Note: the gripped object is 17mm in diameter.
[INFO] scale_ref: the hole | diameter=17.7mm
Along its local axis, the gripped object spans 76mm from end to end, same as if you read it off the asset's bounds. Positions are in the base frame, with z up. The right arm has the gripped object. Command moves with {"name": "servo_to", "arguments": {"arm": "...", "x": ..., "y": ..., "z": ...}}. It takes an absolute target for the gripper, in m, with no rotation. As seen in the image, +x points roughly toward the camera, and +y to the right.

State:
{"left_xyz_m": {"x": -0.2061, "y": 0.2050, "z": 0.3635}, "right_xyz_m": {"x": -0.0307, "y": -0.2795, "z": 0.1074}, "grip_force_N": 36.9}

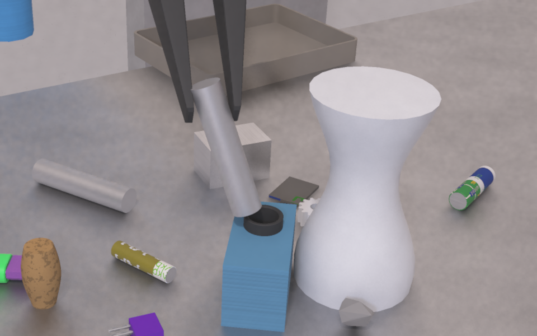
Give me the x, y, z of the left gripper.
{"x": -0.2061, "y": 0.2050, "z": 0.3635}
